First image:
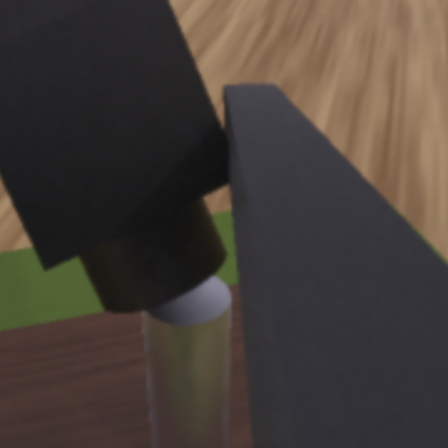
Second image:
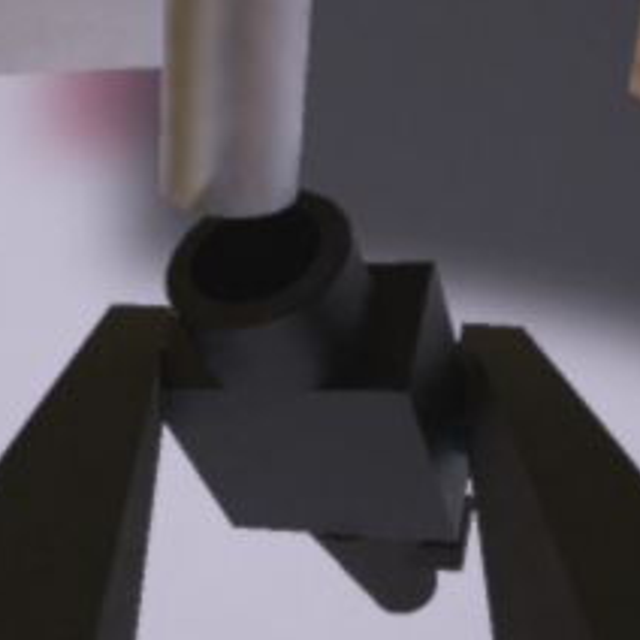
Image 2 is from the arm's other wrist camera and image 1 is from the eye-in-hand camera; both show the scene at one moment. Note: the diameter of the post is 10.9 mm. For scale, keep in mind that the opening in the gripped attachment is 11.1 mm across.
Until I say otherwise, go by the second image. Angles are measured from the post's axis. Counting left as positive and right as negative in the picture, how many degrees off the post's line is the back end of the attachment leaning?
-21°

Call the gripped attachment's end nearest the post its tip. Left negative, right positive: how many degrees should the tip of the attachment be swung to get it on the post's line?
21°

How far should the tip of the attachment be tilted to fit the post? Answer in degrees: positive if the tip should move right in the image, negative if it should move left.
+21°

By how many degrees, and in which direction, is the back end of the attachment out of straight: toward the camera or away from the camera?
16°, away from the camera

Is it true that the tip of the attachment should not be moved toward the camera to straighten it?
Yes

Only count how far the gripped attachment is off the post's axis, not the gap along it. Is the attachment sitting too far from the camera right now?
No

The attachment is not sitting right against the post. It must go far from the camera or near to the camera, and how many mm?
Far from the camera, by 2.3 mm.

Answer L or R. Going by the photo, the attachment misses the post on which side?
R
